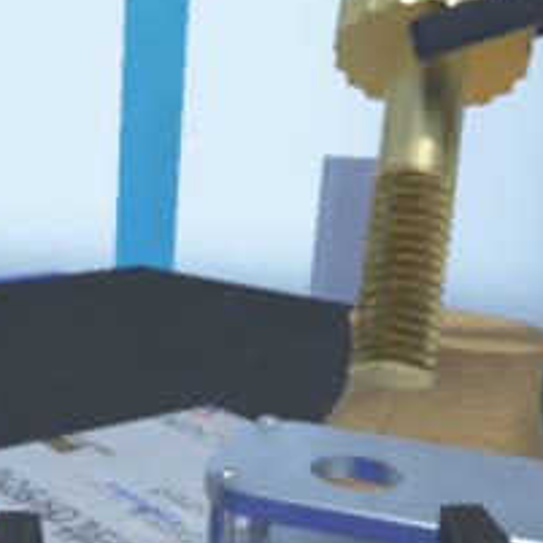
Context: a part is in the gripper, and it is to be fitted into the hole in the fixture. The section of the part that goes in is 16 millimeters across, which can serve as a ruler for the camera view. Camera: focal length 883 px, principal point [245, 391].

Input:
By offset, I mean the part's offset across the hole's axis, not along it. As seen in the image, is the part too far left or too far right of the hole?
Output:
Too far right
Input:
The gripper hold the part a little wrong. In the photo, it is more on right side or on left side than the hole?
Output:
Right side
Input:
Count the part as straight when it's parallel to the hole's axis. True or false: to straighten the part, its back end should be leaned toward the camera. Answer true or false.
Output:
true
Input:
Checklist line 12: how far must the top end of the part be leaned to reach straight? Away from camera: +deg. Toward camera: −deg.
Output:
-28°
